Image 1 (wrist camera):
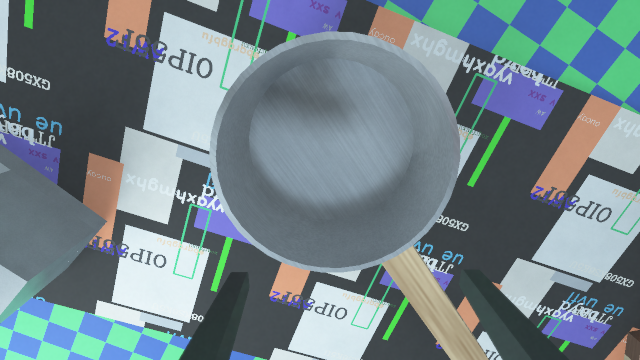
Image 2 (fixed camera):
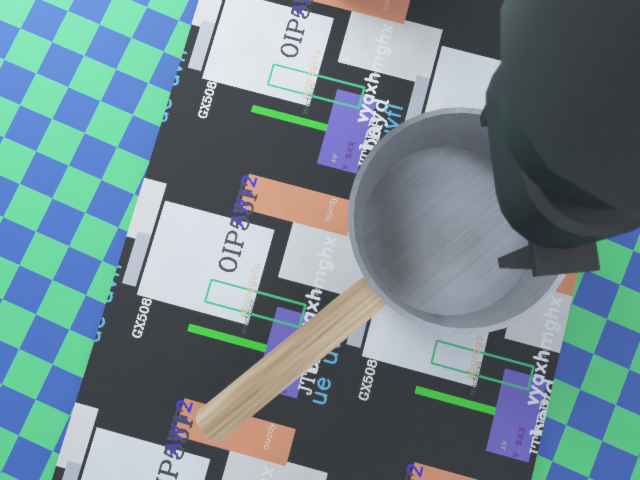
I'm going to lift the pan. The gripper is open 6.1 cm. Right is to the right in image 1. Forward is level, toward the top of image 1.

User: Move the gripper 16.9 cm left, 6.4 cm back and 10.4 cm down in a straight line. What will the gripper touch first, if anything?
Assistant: The stepped plastic block
